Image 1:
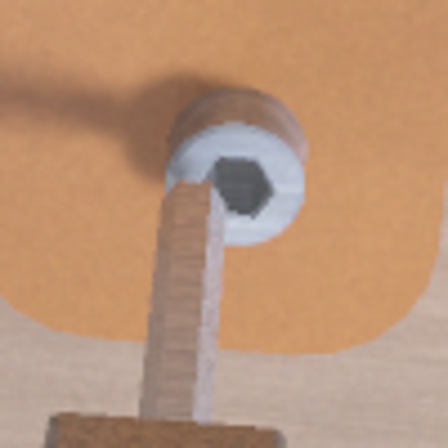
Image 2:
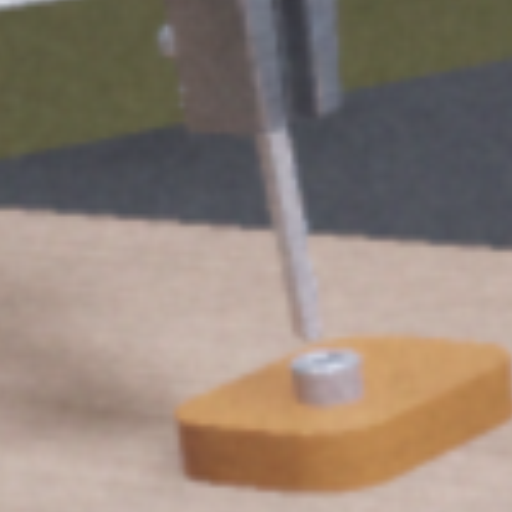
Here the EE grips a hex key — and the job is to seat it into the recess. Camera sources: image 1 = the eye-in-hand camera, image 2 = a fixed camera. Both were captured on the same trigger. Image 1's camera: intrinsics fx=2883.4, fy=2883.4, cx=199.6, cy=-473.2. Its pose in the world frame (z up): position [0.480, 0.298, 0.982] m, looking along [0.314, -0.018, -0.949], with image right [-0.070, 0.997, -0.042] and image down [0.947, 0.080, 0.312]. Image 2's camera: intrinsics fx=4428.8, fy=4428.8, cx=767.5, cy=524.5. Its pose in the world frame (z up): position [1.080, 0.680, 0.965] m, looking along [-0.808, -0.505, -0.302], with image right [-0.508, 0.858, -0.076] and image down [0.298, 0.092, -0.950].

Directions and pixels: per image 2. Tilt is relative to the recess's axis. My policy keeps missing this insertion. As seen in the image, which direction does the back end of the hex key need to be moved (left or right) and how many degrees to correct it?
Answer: Right, 3.9 degrees

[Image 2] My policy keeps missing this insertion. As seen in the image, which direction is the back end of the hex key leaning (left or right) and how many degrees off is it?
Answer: Left, 3.9 degrees

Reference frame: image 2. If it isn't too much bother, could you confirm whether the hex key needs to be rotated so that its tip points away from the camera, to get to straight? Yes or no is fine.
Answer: No

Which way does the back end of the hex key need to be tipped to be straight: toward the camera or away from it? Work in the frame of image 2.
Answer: The back end needs to be tipped away from the camera.

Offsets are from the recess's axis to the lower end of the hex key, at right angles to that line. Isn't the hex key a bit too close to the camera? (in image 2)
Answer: No

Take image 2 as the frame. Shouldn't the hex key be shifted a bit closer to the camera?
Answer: Yes

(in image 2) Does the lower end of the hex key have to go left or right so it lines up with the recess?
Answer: right

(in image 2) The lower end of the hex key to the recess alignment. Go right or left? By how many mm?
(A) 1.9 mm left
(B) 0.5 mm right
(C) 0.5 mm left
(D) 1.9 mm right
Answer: D
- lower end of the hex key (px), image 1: (194, 202)
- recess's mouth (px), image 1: (235, 188)
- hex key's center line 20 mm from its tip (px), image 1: (177, 395)
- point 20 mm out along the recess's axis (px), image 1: (225, 350)
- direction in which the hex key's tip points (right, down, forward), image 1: [0.05, -0.41, 0.91]
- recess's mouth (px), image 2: (324, 358)
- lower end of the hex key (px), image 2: (308, 334)
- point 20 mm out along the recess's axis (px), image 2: (309, 224)
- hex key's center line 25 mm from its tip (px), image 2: (278, 170)
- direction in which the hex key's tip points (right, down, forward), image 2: [0.13, 0.91, 0.38]
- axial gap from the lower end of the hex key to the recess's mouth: 3.3 mm
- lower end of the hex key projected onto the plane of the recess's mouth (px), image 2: (311, 356)
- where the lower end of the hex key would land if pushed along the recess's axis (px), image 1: (196, 177)

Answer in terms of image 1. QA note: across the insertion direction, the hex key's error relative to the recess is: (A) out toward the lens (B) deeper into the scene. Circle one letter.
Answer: A

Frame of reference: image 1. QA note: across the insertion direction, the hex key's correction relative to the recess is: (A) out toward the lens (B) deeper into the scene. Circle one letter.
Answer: B
